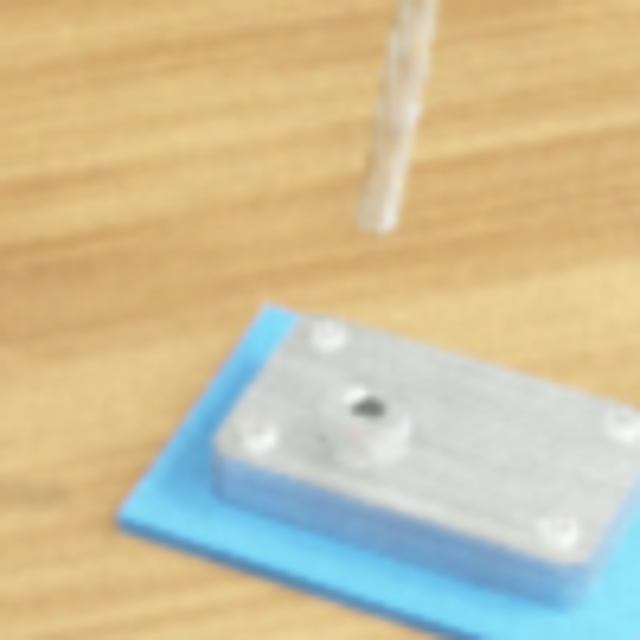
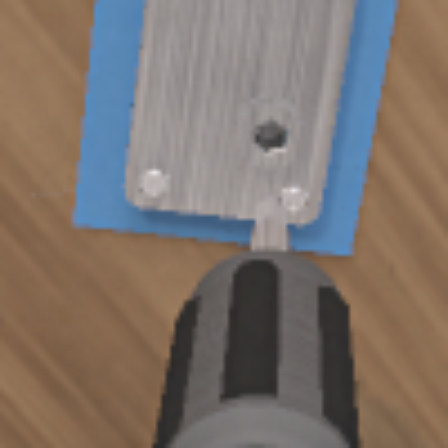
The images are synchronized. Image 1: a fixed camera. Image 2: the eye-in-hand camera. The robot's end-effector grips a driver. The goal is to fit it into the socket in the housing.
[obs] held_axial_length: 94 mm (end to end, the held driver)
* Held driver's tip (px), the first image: [374, 223]
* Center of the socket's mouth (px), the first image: [368, 404]
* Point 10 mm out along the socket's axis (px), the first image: [374, 349]
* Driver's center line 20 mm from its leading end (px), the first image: [397, 102]
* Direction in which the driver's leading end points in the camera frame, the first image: [-0.06, 0.81, 0.58]
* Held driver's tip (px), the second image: [271, 213]
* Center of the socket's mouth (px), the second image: [270, 137]
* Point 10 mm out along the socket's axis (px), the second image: [273, 156]
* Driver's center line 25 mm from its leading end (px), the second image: [268, 269]
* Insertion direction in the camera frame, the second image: [0.00, -0.55, 0.83]
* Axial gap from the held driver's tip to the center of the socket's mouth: 30.5 mm
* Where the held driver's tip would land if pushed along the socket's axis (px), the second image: [261, 148]
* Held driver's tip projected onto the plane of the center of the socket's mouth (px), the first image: [356, 394]
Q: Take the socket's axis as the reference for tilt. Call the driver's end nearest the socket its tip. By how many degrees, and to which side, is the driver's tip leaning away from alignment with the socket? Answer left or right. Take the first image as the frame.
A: 4 degrees, left
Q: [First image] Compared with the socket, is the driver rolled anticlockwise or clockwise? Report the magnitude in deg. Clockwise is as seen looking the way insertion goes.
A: Hard to tell from this view: somewhere between 9° clockwise and 27° anticlockwise. A closer look or another angle would help.
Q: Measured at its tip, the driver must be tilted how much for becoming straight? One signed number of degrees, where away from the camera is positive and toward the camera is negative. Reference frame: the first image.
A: +3°
